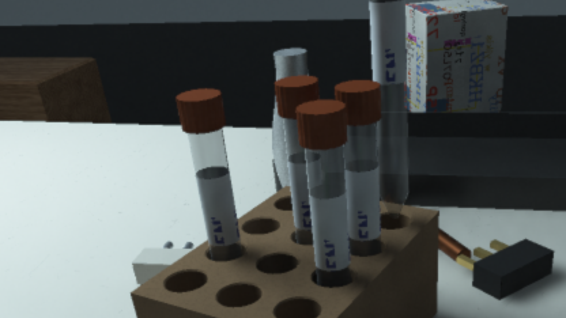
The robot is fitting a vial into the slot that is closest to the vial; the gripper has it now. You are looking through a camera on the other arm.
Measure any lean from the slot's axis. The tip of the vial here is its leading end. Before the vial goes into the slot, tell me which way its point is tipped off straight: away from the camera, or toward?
Toward
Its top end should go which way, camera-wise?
Toward the camera.
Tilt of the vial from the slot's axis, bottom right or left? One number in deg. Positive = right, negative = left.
0.7
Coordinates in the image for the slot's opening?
[392, 220]
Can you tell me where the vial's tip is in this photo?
[394, 217]
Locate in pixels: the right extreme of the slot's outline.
[411, 219]
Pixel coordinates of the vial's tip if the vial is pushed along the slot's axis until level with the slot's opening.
[394, 220]
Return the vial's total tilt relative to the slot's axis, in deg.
2.2°
